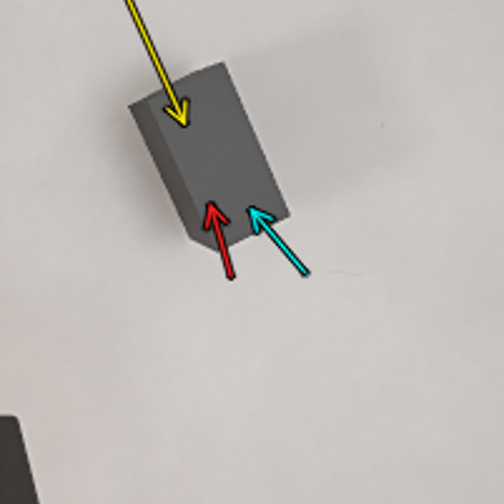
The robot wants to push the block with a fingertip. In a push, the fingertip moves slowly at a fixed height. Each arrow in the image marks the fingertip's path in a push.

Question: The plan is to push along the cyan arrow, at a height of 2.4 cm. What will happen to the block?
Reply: It slides along with almost no turn.
